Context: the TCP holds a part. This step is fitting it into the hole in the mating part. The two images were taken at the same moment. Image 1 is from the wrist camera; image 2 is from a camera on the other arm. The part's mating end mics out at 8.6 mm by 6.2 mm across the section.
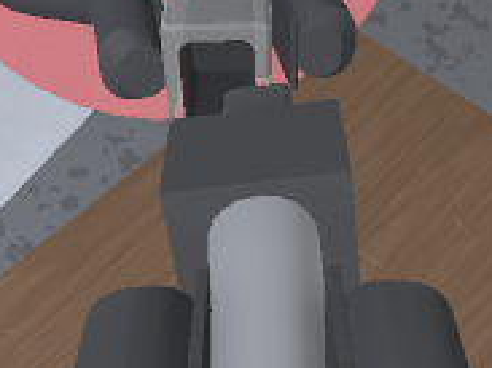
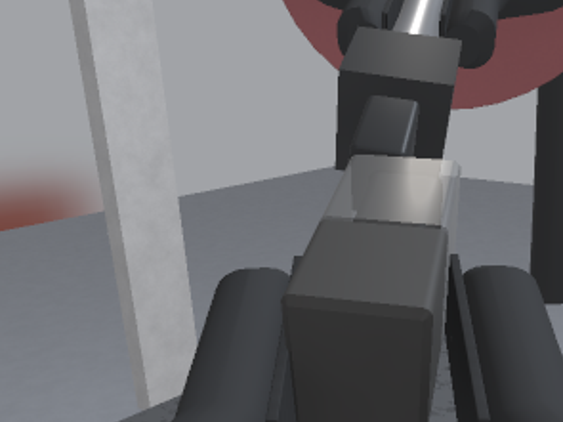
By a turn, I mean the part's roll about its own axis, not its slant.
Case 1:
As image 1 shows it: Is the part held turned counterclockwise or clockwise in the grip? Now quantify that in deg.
counterclockwise, 6 degrees
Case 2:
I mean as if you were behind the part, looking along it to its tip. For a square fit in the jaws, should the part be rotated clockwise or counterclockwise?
clockwise
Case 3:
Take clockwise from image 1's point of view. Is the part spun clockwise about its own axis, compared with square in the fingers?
no
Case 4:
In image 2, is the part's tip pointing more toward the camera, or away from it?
toward
